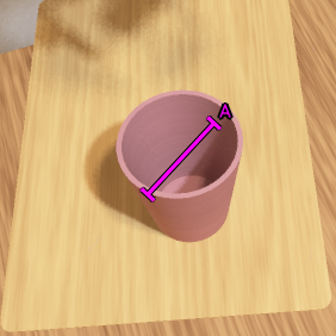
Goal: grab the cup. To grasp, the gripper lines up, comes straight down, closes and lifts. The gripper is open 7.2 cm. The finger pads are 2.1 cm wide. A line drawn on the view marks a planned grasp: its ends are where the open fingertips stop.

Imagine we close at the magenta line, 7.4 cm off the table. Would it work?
No.
